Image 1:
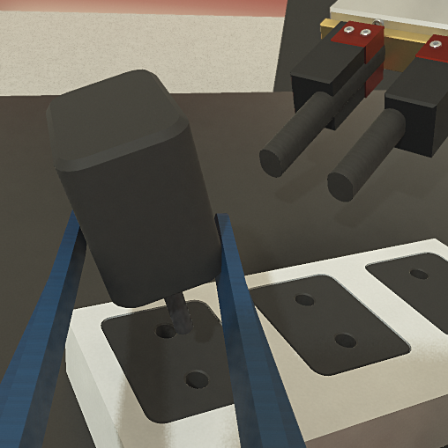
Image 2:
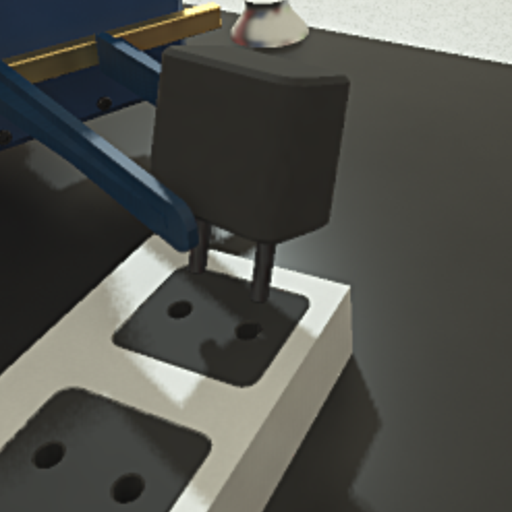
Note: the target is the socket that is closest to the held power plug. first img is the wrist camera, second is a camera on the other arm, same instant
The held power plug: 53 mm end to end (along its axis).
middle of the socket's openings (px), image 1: (180, 353)
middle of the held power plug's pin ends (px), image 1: (175, 304)
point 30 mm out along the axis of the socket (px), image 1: (191, 251)
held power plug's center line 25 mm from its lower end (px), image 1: (147, 223)
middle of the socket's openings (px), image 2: (213, 319)
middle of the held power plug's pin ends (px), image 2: (226, 285)
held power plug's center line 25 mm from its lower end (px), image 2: (240, 181)
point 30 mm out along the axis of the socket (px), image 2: (199, 214)
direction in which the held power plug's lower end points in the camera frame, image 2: [-0.15, 0.98, 0.15]
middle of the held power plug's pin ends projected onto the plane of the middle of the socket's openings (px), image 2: (231, 324)
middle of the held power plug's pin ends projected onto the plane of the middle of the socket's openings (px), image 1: (172, 341)
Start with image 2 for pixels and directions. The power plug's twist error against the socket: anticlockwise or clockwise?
The twist error is clockwise.
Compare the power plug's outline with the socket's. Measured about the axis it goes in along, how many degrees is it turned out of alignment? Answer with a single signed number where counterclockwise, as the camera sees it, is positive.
-10 degrees
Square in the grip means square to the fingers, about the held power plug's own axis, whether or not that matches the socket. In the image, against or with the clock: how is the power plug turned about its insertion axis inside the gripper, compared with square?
against the clock
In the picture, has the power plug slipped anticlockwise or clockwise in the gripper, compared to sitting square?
anticlockwise
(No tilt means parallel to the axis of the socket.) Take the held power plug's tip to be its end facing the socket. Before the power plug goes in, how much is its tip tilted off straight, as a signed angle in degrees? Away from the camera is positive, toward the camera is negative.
-14°
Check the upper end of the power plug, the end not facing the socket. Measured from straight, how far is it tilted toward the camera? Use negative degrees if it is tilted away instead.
-14°
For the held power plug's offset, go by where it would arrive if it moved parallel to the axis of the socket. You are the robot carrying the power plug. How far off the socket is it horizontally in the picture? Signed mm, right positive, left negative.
+4.1 mm
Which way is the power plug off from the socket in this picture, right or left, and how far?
Right, 4.1 mm
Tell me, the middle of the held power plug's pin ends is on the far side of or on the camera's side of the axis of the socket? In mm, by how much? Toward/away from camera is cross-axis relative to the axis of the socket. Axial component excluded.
2.8 mm to the camera's side
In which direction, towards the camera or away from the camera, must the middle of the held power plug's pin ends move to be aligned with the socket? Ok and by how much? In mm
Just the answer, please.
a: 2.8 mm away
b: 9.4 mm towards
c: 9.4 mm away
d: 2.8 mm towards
a
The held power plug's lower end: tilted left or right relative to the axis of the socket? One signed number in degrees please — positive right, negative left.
-14
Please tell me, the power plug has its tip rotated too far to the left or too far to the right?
Too far to the left.
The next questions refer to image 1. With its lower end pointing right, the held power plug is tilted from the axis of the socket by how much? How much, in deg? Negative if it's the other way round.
18
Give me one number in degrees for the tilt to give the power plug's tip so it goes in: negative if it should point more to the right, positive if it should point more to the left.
+18°
